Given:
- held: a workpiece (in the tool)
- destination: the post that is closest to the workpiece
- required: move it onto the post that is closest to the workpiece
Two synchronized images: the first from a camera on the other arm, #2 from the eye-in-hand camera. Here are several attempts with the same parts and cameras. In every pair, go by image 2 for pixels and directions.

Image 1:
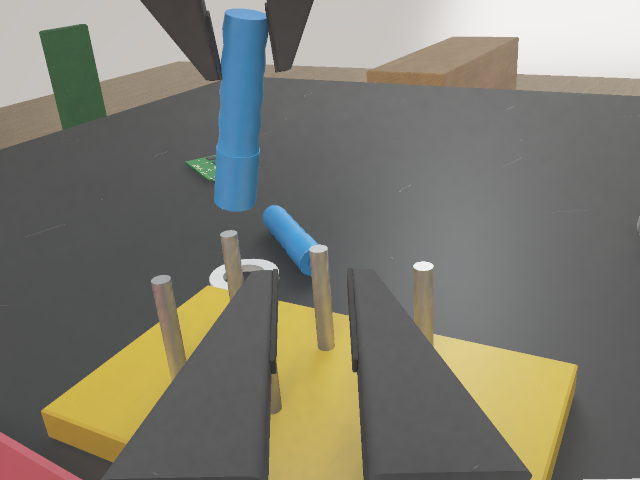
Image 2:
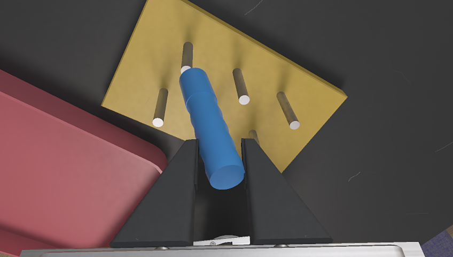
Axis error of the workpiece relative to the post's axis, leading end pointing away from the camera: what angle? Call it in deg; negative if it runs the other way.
-6.9
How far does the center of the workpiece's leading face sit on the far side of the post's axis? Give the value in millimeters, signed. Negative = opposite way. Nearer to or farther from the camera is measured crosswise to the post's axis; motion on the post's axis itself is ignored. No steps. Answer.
-0.7
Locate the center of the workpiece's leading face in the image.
(193, 80)
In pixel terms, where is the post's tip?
(186, 71)
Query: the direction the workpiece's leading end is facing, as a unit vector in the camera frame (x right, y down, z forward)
[-0.26, -0.64, 0.73]

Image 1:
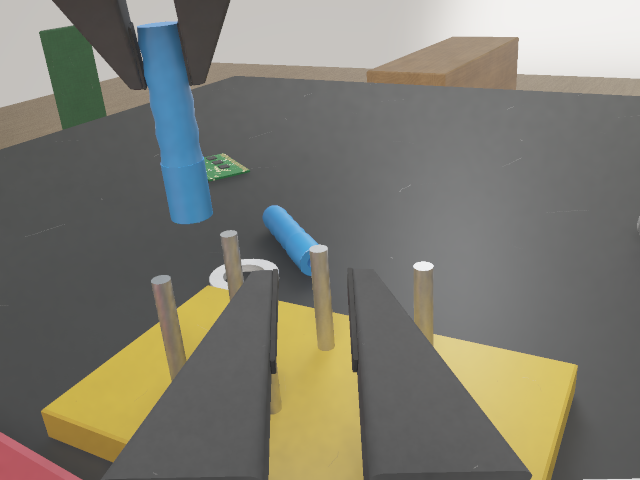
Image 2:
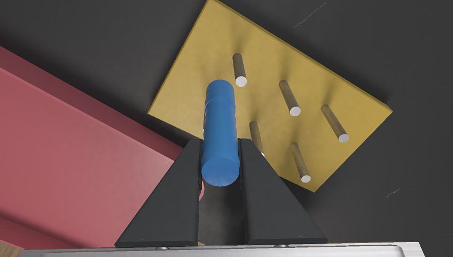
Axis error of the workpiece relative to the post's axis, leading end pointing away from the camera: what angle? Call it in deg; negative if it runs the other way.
-0.2
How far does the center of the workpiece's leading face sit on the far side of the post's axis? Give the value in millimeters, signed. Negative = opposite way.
1.2
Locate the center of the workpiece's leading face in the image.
(220, 92)
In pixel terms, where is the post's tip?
(241, 81)
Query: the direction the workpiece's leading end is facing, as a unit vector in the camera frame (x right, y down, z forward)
[-0.01, -0.52, 0.86]

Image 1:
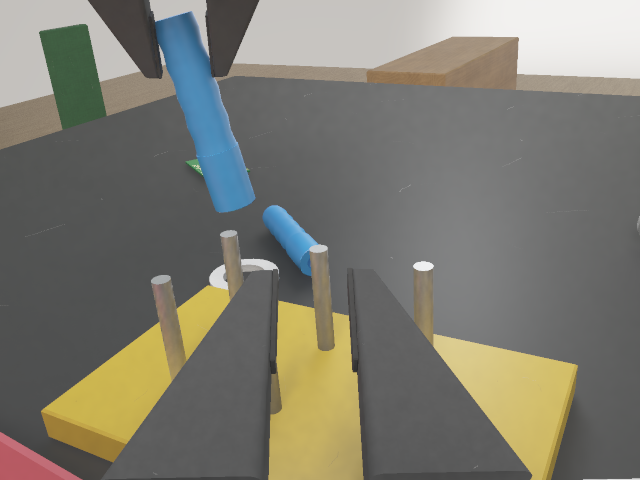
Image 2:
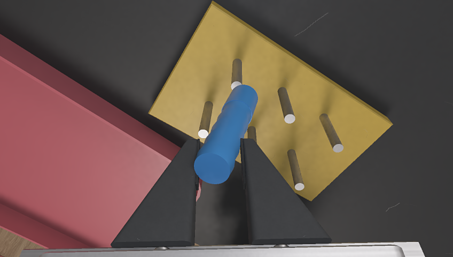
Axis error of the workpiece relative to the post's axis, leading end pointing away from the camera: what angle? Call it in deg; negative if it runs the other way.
2.5
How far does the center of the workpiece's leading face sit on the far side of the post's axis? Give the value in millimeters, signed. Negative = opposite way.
1.4
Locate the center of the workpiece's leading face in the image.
(244, 97)
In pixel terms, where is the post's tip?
(236, 86)
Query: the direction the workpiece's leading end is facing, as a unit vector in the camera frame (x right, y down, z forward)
[0.23, -0.45, 0.86]

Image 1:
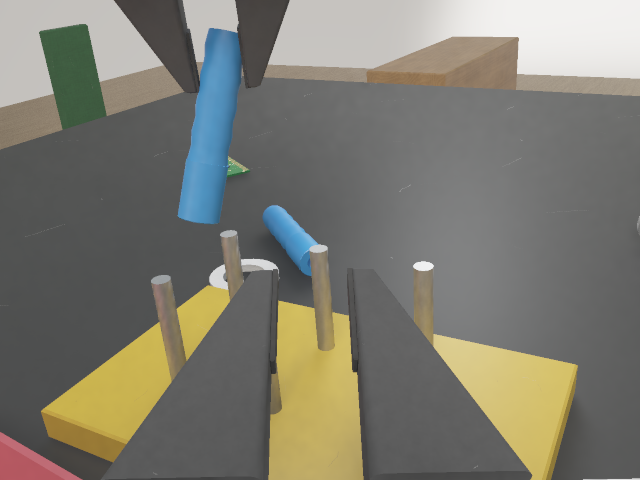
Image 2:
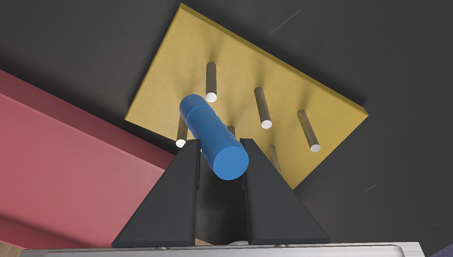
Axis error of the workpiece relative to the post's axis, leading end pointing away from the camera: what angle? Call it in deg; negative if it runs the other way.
15.7
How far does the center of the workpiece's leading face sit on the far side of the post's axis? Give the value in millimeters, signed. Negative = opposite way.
2.7
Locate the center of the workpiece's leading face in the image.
(192, 107)
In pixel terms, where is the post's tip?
(211, 97)
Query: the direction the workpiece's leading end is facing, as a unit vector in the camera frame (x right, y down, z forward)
[-0.29, -0.35, 0.89]
